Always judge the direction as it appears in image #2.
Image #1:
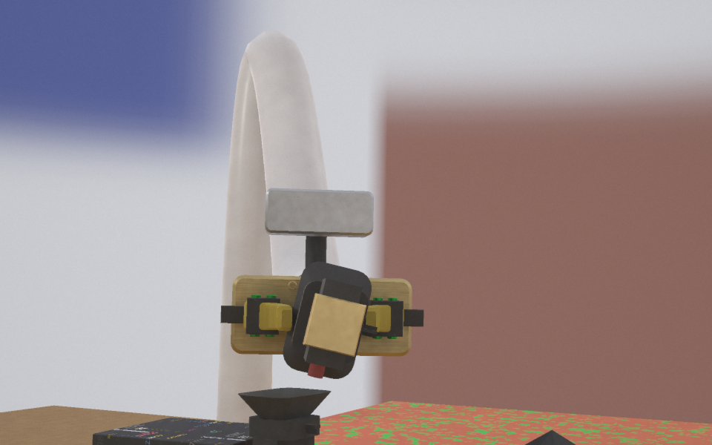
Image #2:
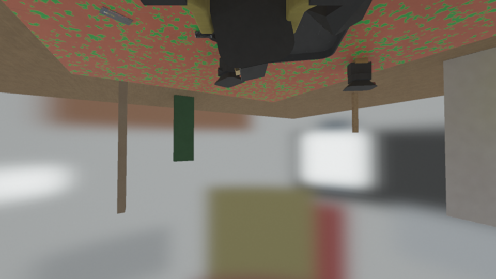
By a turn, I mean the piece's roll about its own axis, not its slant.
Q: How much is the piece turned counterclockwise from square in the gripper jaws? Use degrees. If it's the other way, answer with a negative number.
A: 12
